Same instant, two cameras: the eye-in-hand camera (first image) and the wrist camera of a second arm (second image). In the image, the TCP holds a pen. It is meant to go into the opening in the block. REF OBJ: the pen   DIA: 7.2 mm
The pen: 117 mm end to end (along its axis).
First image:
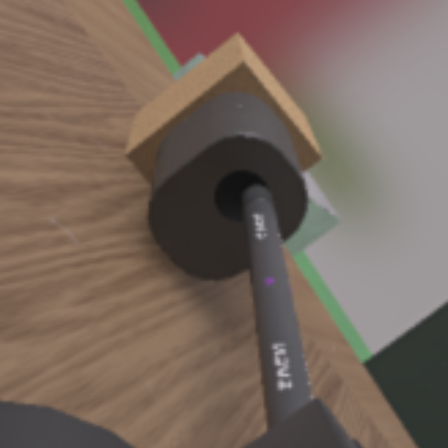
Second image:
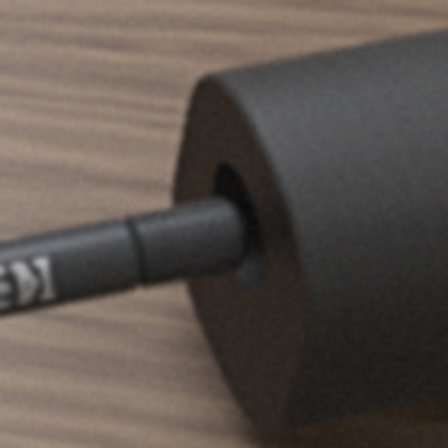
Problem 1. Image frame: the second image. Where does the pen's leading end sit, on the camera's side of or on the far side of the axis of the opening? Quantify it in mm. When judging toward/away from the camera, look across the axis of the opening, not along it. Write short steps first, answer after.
The second image: leading end at (237,232), opening at (238,225)
The first image: leading end at (256,199), opening at (242,196)
Let g be the gap along the axis, d the offset away from the second image's camera, and s the offset downward in the second image
s ≈ 0.6 mm
In the second image it looks 0.2 mm out along the axis: 0.95 g + 0.32 d = 0.2
In the first image it looks 3.3 mm across the axis (right is positive): -1.0 d + 0.01 s = 3.3
Solving: g = 1.3 mm, d = -3.3 mm
Answer: Camera's side, 3.3 mm
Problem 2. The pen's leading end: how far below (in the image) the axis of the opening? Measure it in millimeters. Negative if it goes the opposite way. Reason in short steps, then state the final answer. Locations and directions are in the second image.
Leading end at (237,232), opening at (238,225)
Gap along the axis ≈ 1.4 mm
Pushed straight in, it lands at (250,229)
Its miss has a component of 6.0 px down in the image
Scale that way ≈ 10.42 px/mm
Offset = 6.0 / 10.42 = 0.6 mm
Answer: 0.6
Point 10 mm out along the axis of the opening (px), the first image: (243,210)
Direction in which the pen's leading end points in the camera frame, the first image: [0.02, -0.27, 0.96]
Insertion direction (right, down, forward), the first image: [0.02, -0.27, 0.96]
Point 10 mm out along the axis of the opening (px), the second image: (143,244)
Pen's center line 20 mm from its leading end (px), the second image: (44,270)
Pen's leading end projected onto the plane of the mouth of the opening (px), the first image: (256,197)
